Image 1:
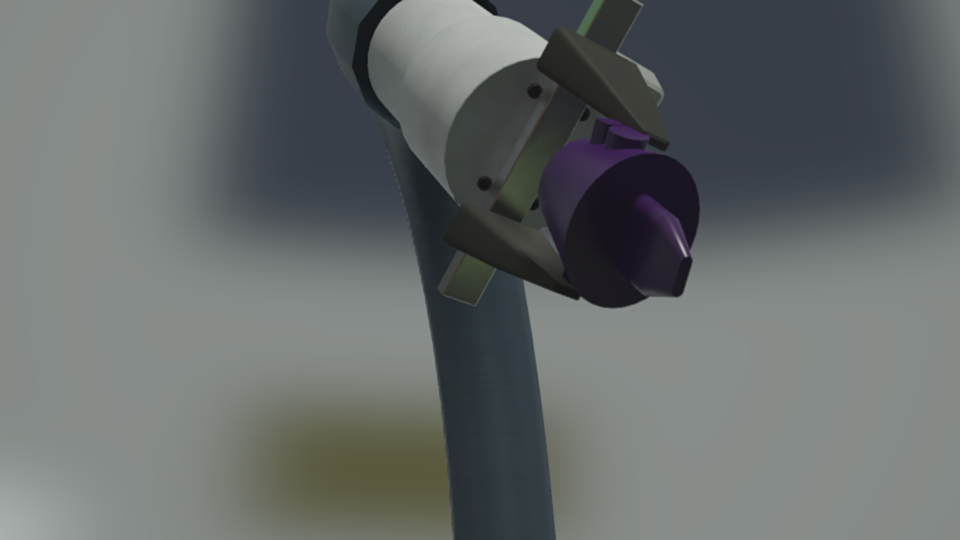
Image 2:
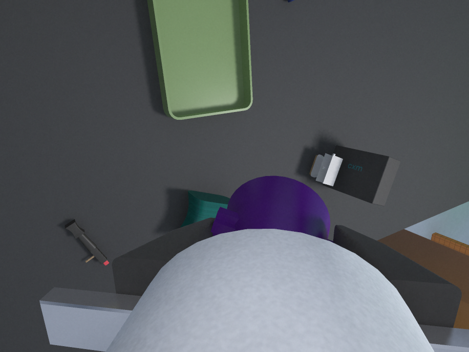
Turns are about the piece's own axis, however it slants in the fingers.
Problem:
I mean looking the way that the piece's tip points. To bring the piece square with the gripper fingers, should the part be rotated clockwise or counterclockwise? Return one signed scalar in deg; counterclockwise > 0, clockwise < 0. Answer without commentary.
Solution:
18.1
